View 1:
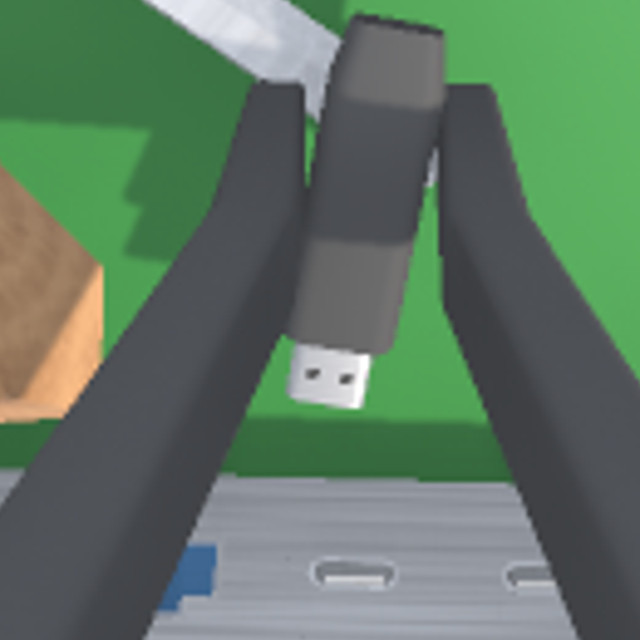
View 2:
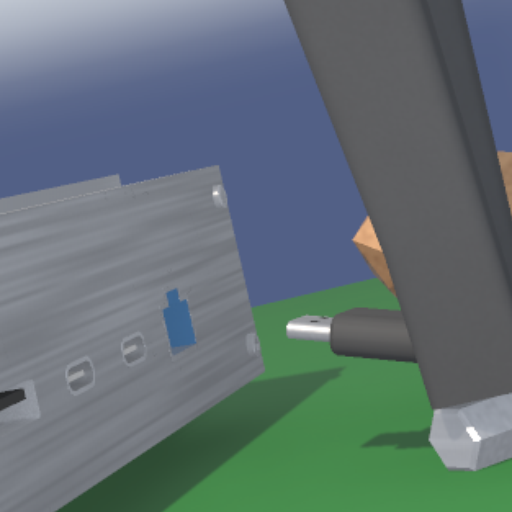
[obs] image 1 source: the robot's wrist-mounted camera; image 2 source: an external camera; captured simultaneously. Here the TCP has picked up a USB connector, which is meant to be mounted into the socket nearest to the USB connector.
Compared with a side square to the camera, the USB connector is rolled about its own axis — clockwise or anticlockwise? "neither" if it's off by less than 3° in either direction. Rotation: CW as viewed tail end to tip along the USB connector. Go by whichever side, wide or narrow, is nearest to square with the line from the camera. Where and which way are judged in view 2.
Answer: anticlockwise
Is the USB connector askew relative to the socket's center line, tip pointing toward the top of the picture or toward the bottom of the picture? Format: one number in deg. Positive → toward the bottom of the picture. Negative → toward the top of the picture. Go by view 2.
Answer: -14
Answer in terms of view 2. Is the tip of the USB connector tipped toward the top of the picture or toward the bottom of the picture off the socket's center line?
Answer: up
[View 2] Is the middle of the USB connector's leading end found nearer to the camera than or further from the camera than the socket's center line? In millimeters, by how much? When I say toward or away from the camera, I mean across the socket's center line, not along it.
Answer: 4 mm further
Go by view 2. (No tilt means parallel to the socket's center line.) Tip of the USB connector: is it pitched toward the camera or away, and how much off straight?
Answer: Away, 7°
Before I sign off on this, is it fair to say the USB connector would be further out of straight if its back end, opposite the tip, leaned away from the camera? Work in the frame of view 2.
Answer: No
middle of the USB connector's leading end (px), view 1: (323, 400)
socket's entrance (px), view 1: (354, 573)
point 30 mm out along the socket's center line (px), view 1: (368, 355)
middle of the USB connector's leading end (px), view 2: (296, 326)
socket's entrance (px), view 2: (133, 349)
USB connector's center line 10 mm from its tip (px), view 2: (365, 332)
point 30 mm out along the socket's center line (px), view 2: (336, 313)
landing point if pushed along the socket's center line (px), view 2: (145, 352)
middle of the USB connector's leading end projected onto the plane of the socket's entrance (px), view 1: (315, 563)
